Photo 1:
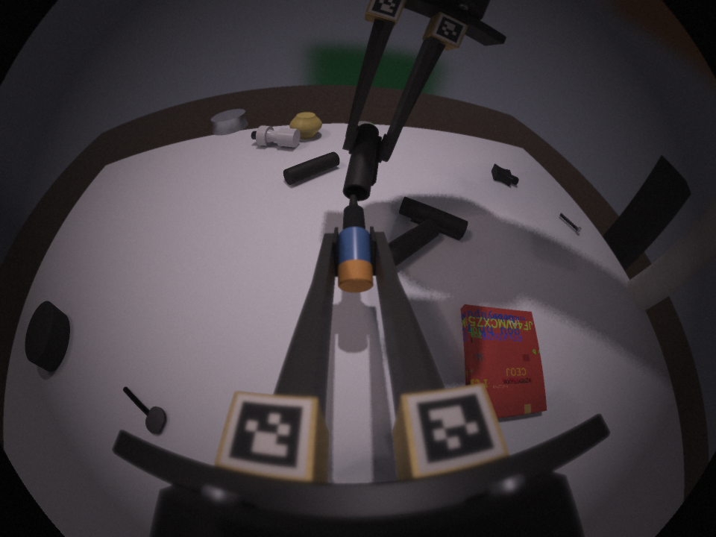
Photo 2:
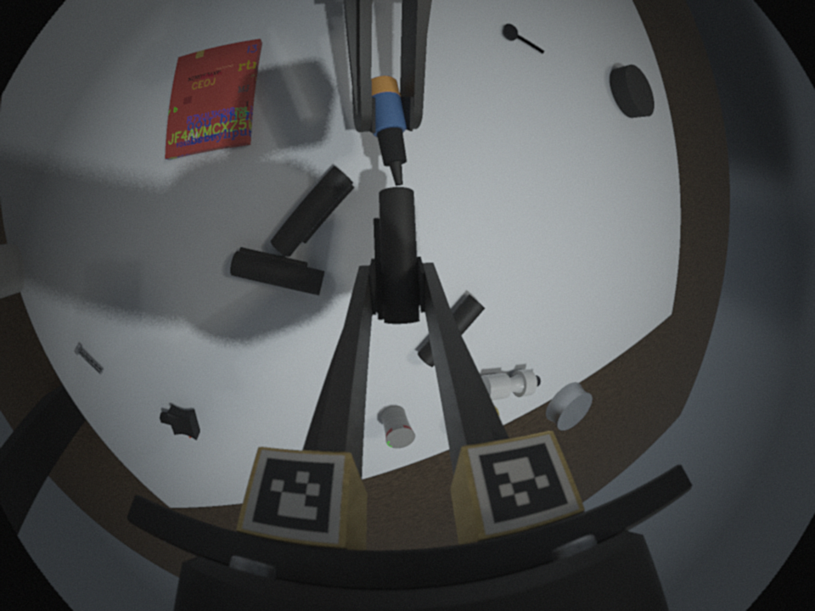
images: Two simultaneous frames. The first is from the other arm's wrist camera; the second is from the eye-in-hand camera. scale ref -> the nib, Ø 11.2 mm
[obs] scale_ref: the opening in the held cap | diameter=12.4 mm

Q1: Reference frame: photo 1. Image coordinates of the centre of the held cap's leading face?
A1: (356, 193)

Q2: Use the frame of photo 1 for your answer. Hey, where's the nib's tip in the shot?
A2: (353, 196)

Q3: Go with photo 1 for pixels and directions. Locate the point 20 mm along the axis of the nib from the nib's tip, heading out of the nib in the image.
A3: (352, 171)

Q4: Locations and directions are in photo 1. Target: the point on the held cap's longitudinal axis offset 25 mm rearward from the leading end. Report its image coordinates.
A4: (362, 160)

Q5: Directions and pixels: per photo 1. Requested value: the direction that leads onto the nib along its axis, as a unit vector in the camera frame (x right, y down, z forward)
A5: [0.03, 0.89, -0.46]

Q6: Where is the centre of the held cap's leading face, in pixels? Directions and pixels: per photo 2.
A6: (396, 192)

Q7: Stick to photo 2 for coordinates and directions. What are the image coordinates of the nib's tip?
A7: (399, 185)

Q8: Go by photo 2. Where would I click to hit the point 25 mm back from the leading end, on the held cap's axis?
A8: (398, 251)

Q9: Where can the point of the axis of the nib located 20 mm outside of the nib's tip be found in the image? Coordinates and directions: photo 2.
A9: (407, 231)

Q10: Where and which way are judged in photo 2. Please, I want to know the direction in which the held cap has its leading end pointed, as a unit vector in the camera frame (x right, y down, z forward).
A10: [-0.04, -1.00, -0.07]

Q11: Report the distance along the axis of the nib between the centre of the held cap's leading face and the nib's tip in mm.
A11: 2.8 mm

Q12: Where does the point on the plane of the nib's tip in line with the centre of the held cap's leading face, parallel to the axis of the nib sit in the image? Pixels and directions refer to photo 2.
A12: (395, 185)

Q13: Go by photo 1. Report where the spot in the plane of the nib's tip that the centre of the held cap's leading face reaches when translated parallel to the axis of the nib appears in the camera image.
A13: (356, 197)

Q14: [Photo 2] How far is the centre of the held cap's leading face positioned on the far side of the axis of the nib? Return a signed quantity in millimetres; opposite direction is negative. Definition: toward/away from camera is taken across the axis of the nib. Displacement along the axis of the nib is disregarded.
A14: -0.2

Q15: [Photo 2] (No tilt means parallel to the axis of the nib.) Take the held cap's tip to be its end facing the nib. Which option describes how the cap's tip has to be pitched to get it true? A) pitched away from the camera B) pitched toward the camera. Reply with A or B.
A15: B

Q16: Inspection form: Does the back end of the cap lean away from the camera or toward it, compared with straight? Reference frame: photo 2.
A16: The back end leans 9° toward the camera.

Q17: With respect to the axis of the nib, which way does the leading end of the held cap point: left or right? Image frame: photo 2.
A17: right

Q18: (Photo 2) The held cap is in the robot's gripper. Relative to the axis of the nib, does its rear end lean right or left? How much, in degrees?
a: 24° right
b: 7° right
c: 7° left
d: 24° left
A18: c

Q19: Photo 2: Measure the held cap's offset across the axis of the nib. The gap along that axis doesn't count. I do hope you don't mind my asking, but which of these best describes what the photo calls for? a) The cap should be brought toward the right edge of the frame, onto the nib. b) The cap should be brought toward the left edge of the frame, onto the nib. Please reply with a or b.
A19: a

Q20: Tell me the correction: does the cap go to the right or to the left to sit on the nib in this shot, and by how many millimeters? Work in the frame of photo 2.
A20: To the right, 1.7 millimeters
